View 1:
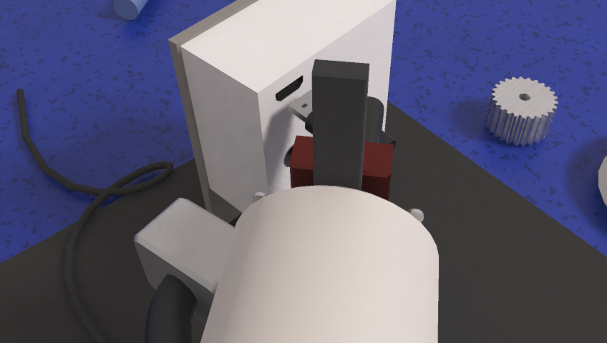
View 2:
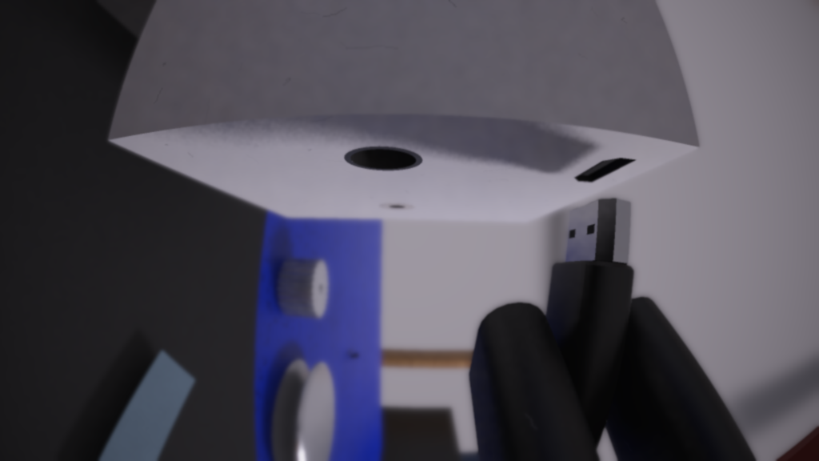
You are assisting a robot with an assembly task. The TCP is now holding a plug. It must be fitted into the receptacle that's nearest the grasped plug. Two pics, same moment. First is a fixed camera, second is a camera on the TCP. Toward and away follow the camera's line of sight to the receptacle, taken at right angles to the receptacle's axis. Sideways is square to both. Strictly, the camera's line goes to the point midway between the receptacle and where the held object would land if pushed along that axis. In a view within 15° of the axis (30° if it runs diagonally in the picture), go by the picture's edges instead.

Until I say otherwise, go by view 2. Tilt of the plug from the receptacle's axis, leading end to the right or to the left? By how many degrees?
5.7° right

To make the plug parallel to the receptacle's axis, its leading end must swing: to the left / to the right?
Left

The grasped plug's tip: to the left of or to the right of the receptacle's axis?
Left

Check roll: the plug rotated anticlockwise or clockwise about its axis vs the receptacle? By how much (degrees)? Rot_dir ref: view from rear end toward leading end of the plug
0.6° clockwise

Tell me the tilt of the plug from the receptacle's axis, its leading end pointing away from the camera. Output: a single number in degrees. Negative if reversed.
4.0

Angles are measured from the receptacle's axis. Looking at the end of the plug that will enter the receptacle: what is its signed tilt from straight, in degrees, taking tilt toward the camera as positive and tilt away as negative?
-4.0°

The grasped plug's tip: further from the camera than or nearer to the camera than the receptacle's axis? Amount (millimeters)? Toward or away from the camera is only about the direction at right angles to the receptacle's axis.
0.9 mm nearer

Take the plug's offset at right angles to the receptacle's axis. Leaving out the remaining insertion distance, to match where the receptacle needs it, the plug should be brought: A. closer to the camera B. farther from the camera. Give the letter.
B
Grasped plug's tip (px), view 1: [301, 99]
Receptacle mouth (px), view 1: [289, 89]
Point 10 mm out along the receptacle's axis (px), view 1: [309, 101]
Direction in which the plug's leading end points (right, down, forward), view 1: [-0.72, -0.56, 0.40]
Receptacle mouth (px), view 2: [599, 171]
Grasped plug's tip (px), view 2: [594, 206]
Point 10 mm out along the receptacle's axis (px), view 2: [603, 233]
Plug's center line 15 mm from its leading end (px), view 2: [586, 304]
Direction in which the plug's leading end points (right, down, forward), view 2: [0.15, -0.98, 0.11]
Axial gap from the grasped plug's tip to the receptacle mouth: 5.9 mm
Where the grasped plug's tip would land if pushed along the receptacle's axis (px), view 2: [592, 170]
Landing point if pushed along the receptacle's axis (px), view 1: [289, 92]
